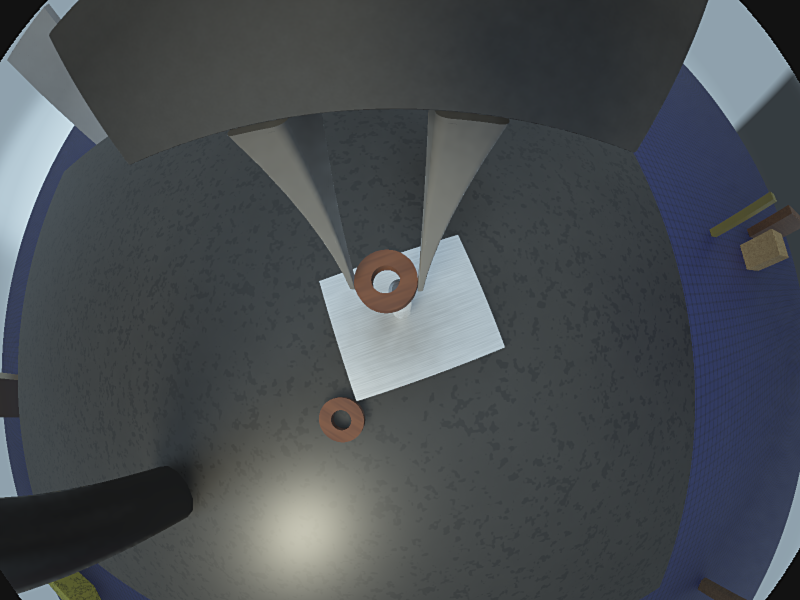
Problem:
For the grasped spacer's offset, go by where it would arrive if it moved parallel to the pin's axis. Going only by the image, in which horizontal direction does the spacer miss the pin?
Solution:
Leftward

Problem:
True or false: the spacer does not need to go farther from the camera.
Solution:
True

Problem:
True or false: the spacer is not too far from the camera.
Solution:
False
